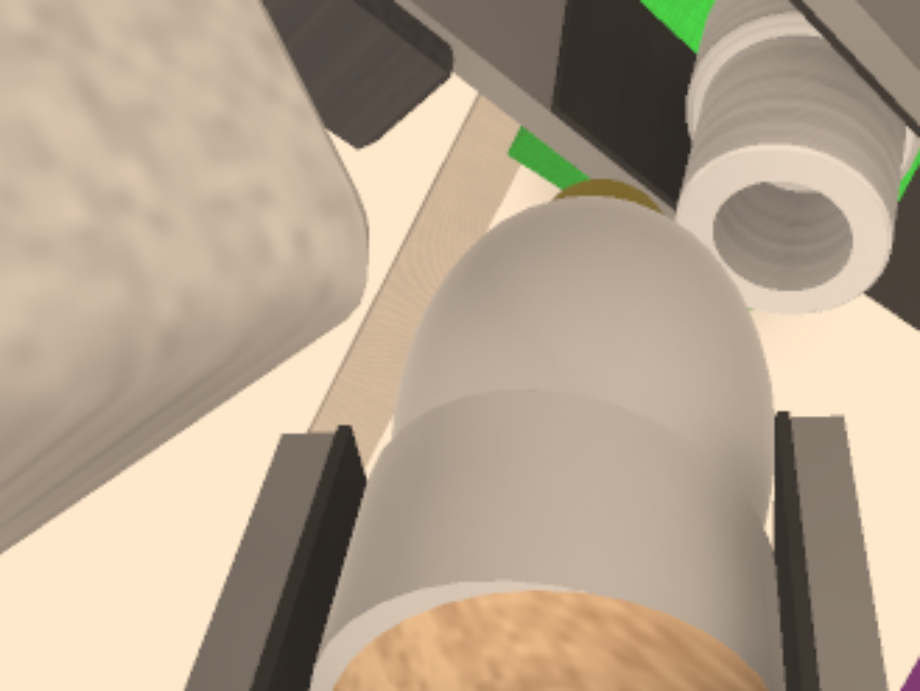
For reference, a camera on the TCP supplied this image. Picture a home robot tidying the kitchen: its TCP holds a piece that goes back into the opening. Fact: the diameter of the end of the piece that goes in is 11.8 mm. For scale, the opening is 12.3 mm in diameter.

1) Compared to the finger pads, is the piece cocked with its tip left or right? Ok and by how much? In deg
0 degrees
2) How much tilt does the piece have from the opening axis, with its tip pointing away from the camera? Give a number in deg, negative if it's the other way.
18
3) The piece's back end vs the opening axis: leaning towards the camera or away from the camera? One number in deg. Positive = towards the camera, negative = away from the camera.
18
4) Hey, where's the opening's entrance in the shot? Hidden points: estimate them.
(782, 238)
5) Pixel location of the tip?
(604, 242)
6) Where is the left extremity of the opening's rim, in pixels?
(713, 221)
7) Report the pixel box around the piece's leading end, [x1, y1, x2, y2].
[540, 179, 668, 300]
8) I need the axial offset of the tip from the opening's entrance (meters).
0.0028 m
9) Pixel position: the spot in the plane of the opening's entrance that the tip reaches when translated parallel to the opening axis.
(611, 218)
